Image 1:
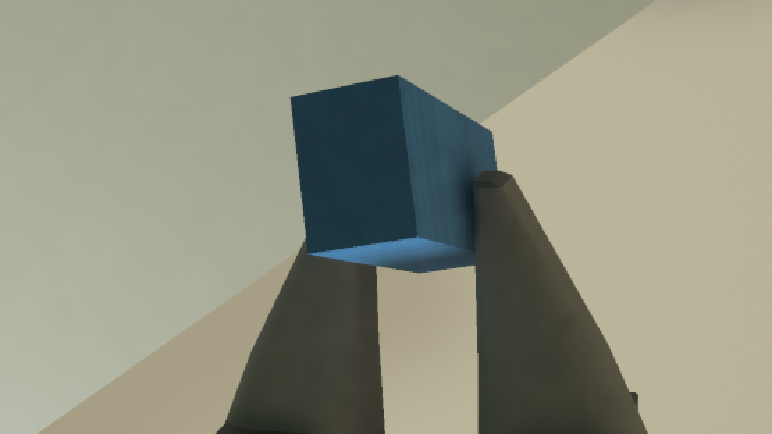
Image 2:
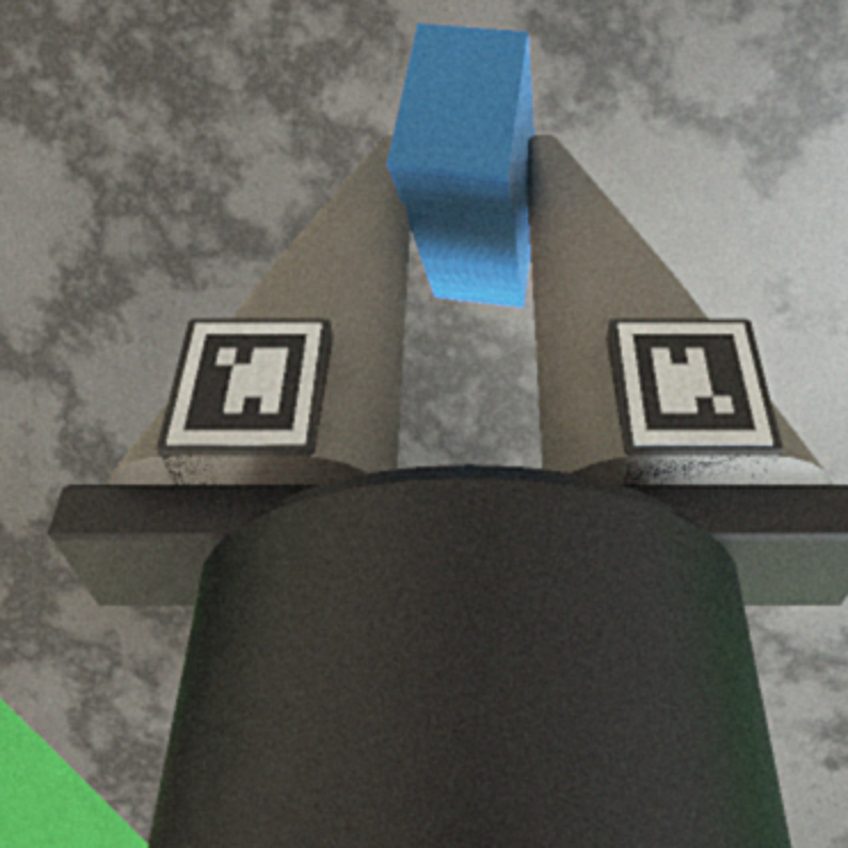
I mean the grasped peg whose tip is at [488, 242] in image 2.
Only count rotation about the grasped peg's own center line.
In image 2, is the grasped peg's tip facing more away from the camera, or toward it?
Away

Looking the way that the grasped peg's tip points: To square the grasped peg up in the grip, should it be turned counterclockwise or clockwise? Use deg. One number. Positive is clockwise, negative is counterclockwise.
-8.7

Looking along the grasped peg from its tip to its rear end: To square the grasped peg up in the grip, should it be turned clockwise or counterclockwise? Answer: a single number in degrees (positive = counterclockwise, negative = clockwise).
-8.7

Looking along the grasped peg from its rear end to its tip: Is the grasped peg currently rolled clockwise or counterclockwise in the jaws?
Clockwise
